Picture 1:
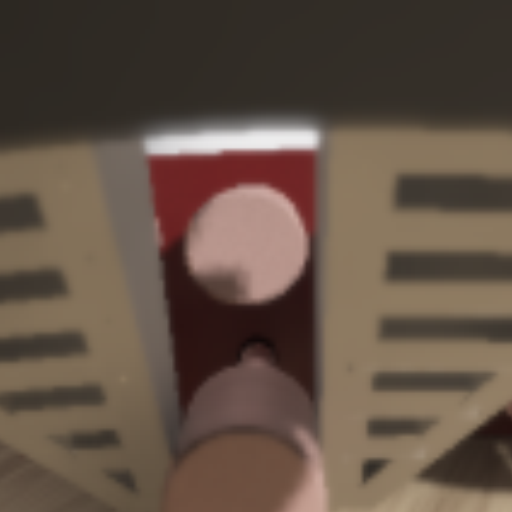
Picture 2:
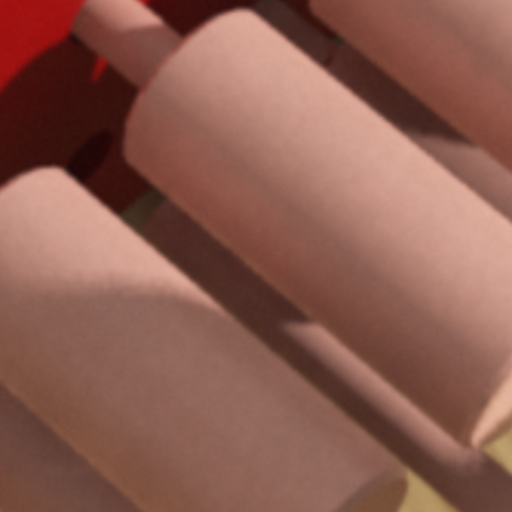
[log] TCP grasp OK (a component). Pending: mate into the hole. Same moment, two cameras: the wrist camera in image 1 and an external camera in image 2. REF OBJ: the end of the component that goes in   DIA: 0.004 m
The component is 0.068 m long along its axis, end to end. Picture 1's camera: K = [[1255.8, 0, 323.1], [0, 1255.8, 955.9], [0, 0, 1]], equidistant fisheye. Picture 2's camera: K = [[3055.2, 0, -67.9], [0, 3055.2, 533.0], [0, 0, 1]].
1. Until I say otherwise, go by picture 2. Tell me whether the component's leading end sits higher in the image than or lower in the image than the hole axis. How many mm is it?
0.3 mm higher
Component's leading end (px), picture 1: (257, 359)
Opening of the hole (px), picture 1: (257, 355)
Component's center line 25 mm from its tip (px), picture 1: (253, 396)
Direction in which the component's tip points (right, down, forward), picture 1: [-0.03, -0.59, 0.81]
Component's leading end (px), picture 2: (162, 217)
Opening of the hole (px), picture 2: (87, 159)
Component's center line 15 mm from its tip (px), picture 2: (330, 360)
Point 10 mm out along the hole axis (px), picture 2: (195, 252)
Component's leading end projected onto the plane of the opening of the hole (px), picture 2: (89, 154)
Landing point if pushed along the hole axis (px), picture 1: (258, 351)
